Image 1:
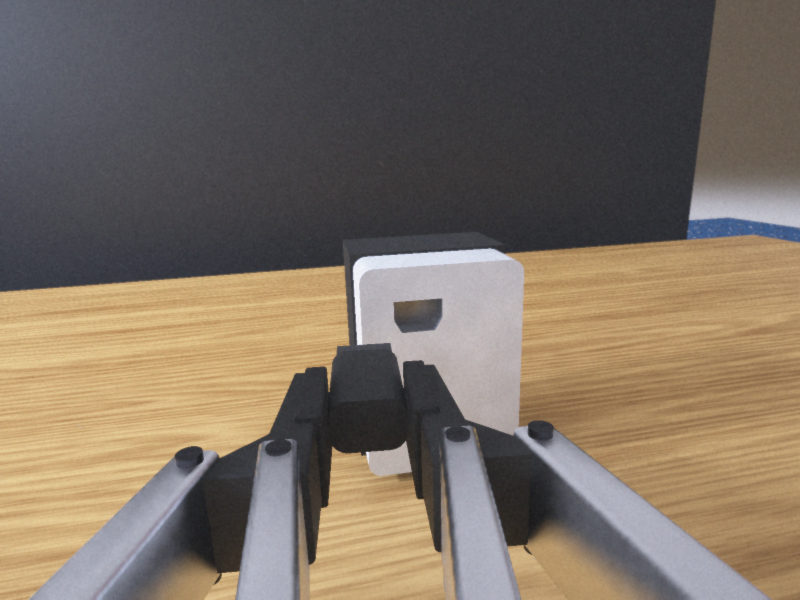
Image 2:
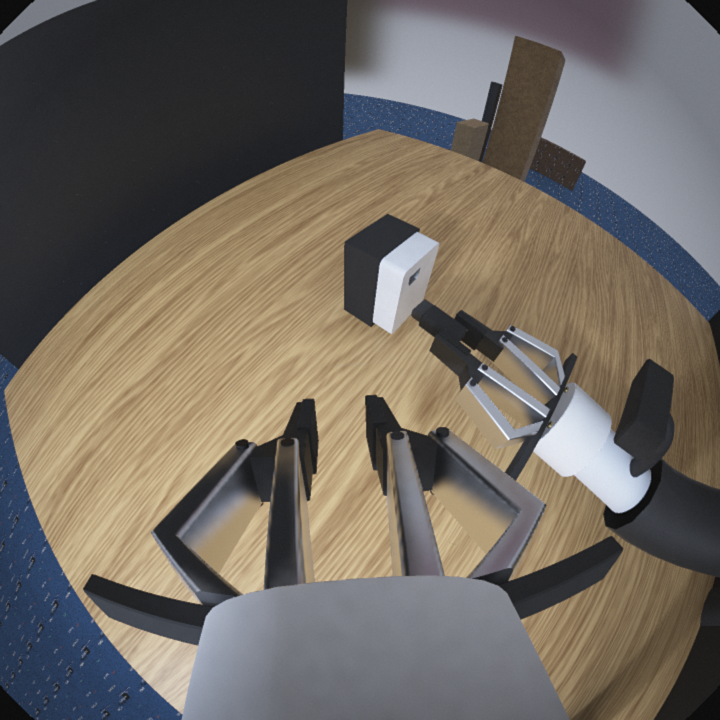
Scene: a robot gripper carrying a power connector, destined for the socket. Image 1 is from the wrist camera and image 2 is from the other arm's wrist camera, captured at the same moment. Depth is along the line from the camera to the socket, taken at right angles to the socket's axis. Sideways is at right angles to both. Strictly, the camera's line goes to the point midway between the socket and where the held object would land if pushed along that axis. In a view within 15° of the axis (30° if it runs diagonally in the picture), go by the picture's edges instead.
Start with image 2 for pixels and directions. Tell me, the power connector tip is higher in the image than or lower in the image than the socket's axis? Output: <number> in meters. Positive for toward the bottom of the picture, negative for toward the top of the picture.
0.0196
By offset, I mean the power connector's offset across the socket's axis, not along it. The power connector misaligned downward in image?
Yes
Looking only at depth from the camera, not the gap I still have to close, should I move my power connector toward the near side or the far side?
Toward the far side.
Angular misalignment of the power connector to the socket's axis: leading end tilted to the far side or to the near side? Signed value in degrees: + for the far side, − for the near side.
3.7
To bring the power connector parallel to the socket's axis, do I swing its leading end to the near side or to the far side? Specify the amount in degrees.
3.7 deg to the near side
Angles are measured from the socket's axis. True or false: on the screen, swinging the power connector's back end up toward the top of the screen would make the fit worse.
False
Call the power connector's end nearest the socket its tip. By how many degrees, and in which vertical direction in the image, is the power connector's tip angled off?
3.4° up
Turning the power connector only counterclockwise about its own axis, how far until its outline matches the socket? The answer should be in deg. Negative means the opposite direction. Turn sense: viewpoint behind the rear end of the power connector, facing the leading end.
-0.1
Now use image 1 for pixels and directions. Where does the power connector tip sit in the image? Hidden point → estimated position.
(364, 360)
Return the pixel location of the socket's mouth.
(418, 316)
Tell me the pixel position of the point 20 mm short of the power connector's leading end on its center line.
(366, 389)
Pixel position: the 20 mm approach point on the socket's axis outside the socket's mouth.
(432, 335)
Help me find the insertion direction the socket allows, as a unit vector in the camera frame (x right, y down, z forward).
[-0.17, -0.27, 0.95]
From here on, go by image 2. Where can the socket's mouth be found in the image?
(414, 277)
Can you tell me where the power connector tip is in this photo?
(417, 308)
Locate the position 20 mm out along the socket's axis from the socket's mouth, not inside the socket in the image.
(435, 289)
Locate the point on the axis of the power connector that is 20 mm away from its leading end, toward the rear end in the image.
(438, 323)
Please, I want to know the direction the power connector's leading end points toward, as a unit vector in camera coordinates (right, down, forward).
[-0.72, -0.61, 0.33]
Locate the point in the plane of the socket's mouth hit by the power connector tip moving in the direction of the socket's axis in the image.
(398, 297)
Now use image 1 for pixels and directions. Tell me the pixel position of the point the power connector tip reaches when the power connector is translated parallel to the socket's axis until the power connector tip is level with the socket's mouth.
(359, 340)
